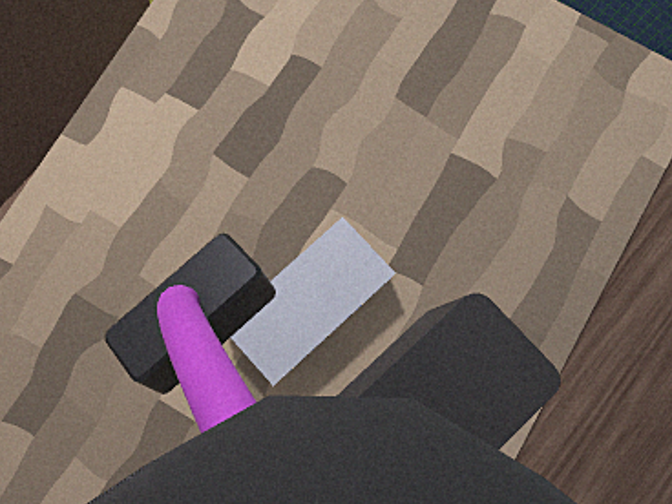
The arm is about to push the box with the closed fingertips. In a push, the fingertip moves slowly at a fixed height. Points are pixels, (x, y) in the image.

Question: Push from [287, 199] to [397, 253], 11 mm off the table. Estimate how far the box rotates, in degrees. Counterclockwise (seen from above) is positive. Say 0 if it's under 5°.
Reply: -32
